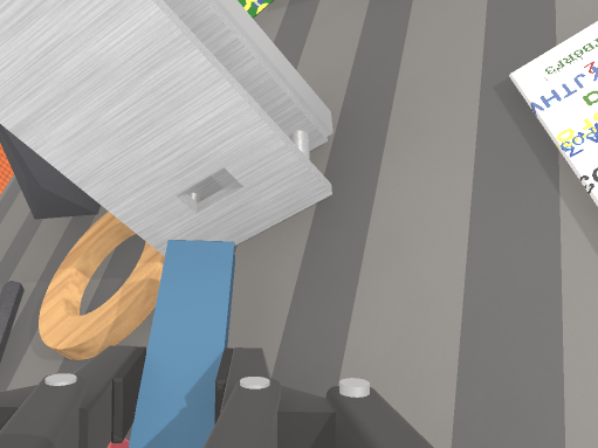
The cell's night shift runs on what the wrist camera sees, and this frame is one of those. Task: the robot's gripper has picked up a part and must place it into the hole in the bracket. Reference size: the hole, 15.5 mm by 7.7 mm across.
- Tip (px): (202, 248)
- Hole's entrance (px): (209, 191)
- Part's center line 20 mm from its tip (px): (192, 320)
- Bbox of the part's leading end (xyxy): [172, 239, 232, 257]
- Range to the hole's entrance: 16.7 cm
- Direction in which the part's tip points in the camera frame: [0.04, -0.68, 0.73]
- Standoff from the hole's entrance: 15.5 mm
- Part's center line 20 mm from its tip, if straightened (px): (194, 318)
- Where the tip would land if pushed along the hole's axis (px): (207, 203)
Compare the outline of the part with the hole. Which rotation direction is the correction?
Counterclockwise
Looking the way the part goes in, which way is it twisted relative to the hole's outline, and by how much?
Clockwise, 37°
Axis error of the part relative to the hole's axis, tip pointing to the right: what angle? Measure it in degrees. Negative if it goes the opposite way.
1
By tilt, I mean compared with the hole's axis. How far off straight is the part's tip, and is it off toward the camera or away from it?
3°, toward the camera
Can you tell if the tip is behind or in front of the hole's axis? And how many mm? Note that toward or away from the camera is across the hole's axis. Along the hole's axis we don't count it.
4.2 mm behind
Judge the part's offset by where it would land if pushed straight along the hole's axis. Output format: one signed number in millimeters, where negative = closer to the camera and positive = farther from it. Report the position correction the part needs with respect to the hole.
-4.2
